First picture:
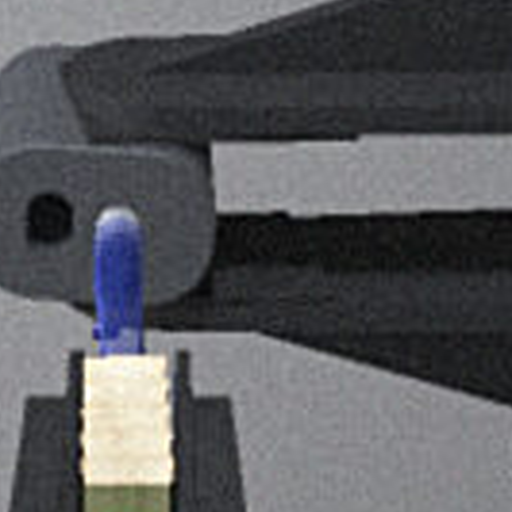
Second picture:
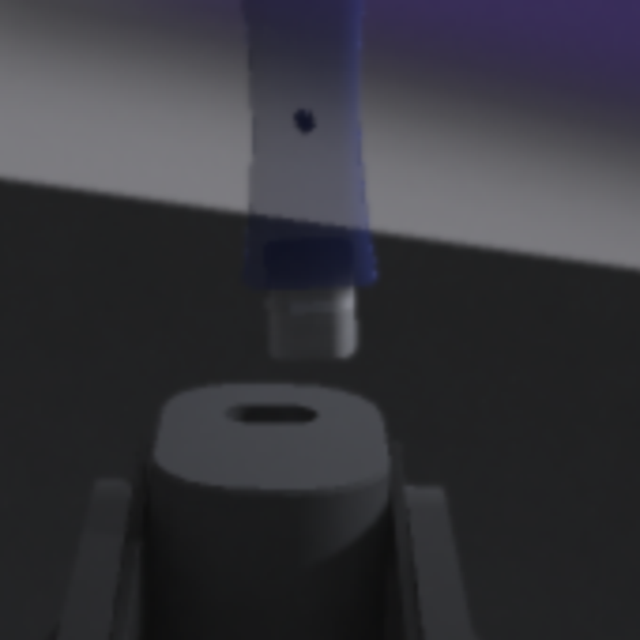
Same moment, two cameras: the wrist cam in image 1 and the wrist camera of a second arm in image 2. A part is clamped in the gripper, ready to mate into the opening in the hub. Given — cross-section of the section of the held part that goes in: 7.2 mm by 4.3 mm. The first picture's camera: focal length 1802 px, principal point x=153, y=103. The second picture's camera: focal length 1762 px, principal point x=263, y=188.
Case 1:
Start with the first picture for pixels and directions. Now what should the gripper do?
Swing the part's back end 2.7 deg to the near side, pivoting on its tip. Twist it 3.8 deg clockwise, as seen from its back end. Shift the part 7.6 mm left and 3.1 mm to the far side. Then guide it straight in.
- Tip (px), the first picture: x=118, y=235
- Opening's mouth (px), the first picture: x=49, y=225
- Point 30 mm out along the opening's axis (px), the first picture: x=34, y=363
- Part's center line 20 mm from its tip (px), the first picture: x=121, y=337
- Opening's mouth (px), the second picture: x=270, y=413
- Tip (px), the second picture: x=311, y=352
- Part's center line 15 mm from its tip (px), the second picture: x=307, y=172
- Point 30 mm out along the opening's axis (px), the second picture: x=277, y=69
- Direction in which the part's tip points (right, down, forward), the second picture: [0.03, 0.98, 0.22]
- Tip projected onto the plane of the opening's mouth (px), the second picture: x=308, y=443
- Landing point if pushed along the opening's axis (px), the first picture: x=119, y=203

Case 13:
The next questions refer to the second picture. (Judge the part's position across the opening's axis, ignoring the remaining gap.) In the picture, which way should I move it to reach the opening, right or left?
left

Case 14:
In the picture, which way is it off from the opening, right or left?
right

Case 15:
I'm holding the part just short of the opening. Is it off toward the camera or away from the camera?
It's off toward the camera.

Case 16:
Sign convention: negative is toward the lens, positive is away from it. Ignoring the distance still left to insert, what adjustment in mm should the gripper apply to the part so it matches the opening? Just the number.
7.5

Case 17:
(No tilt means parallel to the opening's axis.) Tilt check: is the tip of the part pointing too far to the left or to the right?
right

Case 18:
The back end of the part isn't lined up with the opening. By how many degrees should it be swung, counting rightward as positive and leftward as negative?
+2.7°
